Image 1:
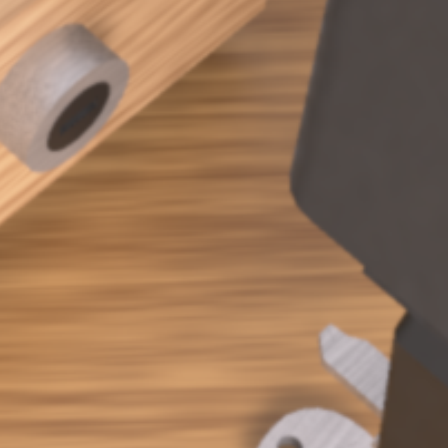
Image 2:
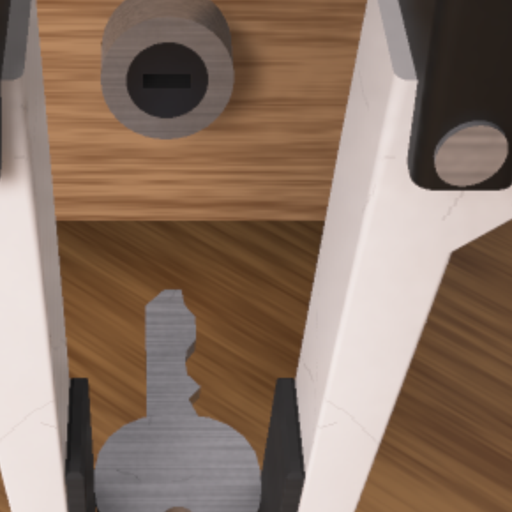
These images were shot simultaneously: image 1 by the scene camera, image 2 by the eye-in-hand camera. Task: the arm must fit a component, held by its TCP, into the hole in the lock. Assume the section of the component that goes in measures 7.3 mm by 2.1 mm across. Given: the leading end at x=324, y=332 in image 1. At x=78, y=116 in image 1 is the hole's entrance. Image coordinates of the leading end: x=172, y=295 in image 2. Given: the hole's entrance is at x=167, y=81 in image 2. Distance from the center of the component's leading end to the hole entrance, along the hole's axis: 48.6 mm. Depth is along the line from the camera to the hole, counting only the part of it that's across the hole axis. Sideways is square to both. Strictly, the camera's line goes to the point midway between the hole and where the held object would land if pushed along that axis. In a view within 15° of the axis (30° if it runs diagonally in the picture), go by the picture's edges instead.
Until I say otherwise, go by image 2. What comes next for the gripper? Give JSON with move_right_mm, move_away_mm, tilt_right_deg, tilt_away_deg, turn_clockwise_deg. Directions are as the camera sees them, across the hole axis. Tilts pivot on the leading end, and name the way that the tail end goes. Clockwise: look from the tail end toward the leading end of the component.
{"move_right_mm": -0.1, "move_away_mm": 0.0, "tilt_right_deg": 0, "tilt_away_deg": 0, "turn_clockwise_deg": 0}
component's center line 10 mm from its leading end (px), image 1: x=378, y=380
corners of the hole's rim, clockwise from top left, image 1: x=60, y=127, x=97, y=97, x=96, y=106, x=59, y=136
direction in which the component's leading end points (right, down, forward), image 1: [-0.67, -0.59, 0.45]
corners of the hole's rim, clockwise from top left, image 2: x=143, y=74, x=191, y=74, x=190, y=88, x=143, y=88
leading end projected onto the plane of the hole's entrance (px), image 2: x=167, y=81
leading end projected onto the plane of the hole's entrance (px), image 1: x=79, y=116
